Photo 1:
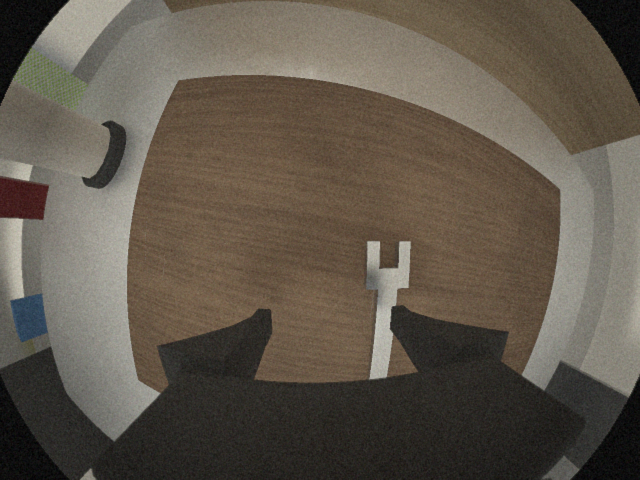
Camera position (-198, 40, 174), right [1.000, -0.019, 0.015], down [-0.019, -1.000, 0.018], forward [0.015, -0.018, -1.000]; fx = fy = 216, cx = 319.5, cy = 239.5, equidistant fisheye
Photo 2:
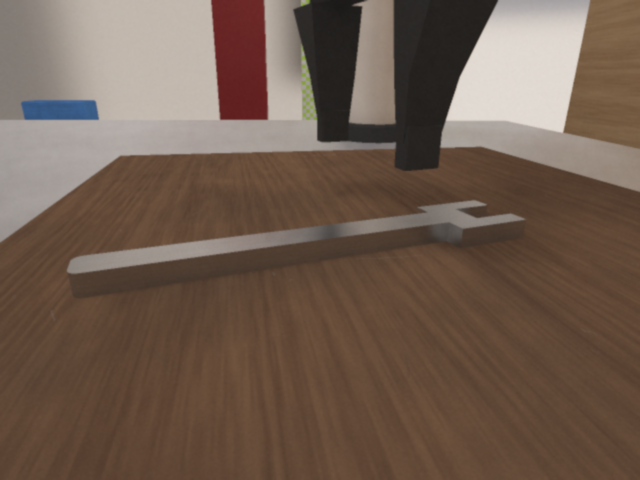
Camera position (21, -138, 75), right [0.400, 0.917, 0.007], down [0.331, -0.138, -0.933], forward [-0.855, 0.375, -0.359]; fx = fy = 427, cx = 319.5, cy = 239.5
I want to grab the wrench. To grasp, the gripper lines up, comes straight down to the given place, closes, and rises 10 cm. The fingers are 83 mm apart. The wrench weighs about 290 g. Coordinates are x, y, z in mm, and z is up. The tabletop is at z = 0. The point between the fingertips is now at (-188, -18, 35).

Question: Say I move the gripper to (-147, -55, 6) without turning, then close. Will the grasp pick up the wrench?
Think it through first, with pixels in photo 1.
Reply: Open fingertips: (329, 346) and (418, 338)
Their height above the table: 6 mm
Way in: clear.
The fingers overlap it by 4 mm from their tips.
Width at the pads: 16 mm
Once gripped, the pads press on it head-on.
Weight: about 290 g
Center of mass: (381, 343), 1 mm horizontally from the middle of where it's gripped
The pads can hold that.
Answer: Yes.

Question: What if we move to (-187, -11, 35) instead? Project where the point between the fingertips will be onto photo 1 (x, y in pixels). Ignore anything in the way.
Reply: (333, 311)

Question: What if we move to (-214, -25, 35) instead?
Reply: (295, 331)

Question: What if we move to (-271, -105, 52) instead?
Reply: (231, 416)

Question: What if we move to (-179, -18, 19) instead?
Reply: (343, 313)
